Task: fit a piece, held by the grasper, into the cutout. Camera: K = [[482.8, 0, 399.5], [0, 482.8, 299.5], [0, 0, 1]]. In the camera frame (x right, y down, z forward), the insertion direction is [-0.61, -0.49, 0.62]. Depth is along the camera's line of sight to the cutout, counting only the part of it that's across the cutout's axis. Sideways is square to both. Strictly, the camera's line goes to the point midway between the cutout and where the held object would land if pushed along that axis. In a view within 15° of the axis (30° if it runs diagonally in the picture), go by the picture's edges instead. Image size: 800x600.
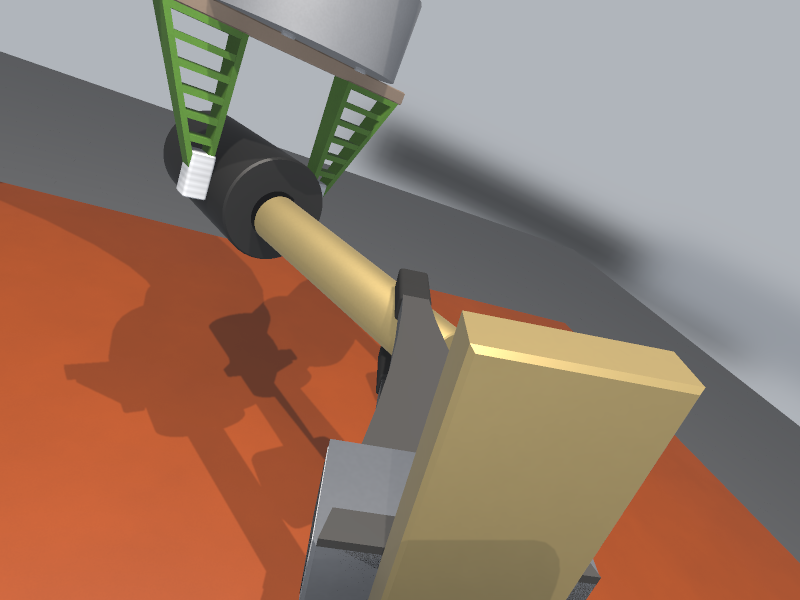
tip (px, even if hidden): [275, 218]
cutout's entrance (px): [275, 215]
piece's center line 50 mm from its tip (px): [344, 276]
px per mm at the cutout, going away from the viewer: 2.0
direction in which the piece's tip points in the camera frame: [-0.66, -0.52, 0.55]

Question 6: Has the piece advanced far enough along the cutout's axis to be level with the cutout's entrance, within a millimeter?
yes
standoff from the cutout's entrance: 1 mm
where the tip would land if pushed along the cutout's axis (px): [274, 217]

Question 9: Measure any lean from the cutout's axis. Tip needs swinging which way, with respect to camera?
Away from the camera.

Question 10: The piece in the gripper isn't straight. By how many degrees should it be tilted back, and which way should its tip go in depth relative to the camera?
6°, tip away from the camera

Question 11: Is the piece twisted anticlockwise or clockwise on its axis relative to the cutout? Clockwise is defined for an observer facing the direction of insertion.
clockwise

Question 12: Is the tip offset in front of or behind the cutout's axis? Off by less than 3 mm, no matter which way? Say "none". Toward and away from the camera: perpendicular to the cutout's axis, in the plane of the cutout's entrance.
none

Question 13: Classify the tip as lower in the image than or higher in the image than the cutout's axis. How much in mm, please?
lower, 1 mm
